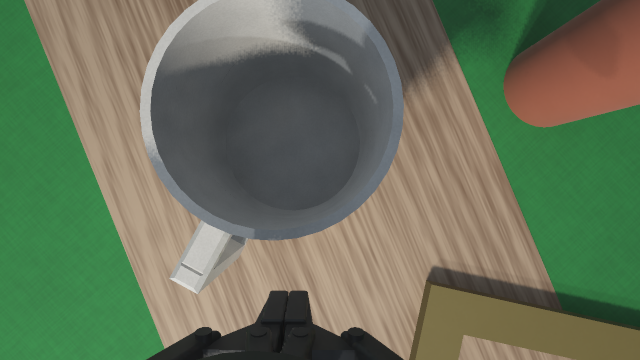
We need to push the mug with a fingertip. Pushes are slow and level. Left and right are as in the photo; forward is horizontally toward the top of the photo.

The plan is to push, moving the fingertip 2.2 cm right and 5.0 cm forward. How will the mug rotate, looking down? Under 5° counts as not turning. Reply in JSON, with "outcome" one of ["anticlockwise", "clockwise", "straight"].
{"outcome": "anticlockwise"}
